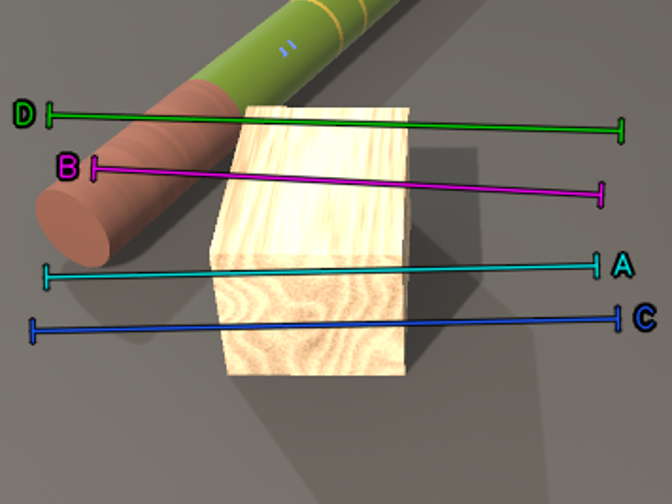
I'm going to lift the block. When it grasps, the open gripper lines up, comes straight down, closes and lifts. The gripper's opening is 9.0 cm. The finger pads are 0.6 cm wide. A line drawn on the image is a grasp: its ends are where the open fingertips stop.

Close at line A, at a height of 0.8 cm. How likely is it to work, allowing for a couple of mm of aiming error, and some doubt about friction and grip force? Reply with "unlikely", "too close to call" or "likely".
likely
